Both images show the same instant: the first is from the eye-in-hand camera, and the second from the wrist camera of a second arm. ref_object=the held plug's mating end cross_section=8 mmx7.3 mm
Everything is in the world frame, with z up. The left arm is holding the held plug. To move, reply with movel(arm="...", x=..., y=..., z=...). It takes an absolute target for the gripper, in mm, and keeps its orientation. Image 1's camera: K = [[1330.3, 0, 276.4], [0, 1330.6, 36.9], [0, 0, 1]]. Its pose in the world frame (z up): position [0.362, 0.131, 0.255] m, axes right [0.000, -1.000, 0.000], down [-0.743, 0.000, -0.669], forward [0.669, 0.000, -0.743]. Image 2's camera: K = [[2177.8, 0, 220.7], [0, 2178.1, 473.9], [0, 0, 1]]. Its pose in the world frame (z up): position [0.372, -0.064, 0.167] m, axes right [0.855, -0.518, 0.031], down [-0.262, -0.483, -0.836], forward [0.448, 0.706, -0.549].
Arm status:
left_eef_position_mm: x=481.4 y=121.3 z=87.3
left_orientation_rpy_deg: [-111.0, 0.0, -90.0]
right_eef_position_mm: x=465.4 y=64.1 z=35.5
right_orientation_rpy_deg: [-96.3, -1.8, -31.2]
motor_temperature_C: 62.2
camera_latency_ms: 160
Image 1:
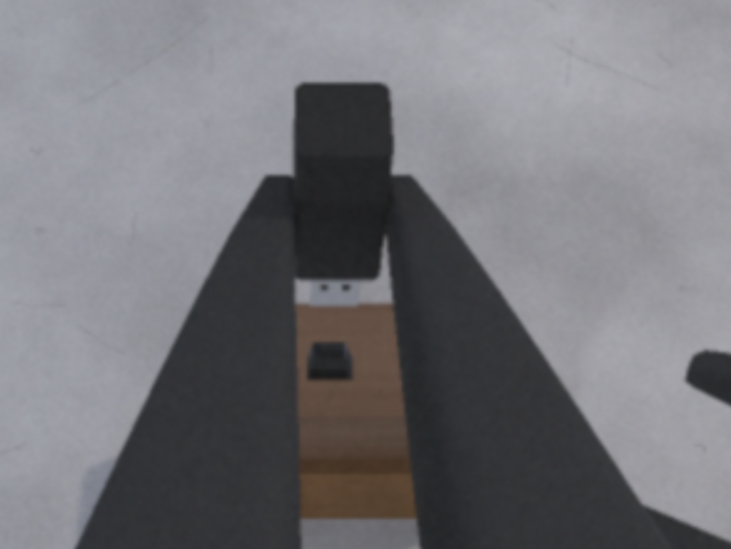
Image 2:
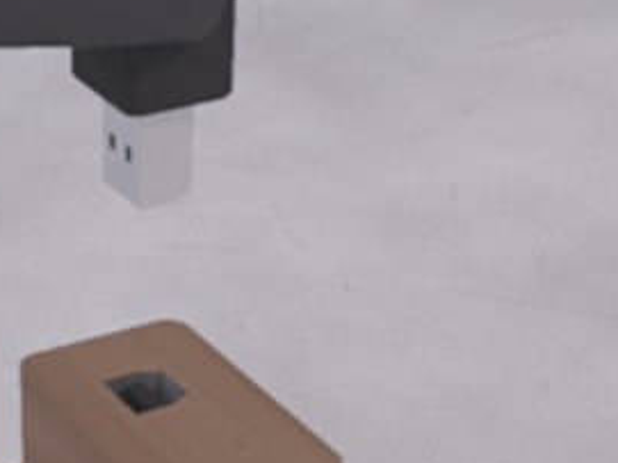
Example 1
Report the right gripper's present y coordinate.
64.1
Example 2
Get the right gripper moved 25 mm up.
movel(arm="right", x=465.4, y=64.1, z=60.5)
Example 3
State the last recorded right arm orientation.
[-96.3, -1.8, -31.2]
